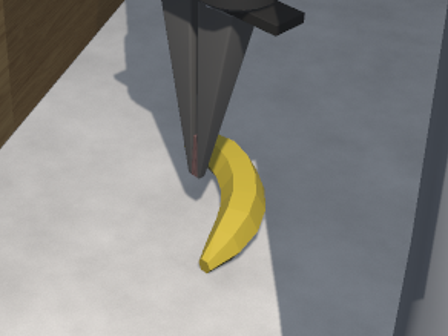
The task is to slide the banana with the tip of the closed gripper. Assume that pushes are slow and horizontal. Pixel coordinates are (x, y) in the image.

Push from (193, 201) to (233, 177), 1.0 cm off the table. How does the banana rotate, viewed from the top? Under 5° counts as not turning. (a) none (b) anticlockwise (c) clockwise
c
